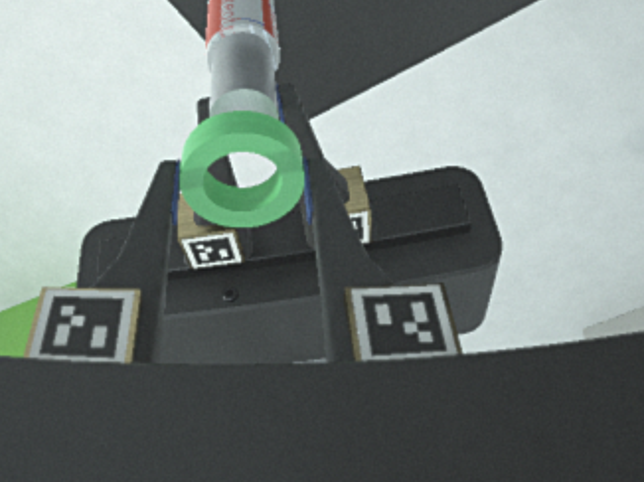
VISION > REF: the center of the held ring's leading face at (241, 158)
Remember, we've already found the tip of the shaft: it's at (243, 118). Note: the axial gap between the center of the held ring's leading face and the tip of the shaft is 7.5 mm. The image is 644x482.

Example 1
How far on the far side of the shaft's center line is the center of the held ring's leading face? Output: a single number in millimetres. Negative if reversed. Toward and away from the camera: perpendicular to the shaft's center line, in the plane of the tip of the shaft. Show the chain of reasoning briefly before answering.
Leading end at (241, 158), shaft at (243, 118)
Gap along the axis ≈ 7.5 mm
Pushed straight on, it lands at (241, 138)
Its miss has a component of 20.4 px away from the camera
Scale that way ≈ 3.52 px/mm
Offset = 20.4 / 3.52 = 5.8 mm
Answer: 5.8
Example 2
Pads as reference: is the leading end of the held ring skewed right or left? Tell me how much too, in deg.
0°
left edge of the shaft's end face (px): (209, 118)
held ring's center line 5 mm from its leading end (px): (241, 173)
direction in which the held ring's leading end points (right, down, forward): [0.03, -0.58, 0.82]
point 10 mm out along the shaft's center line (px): (244, 145)
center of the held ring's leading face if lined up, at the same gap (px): (244, 138)
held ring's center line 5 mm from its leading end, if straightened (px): (241, 173)
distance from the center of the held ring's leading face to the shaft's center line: 5.8 mm
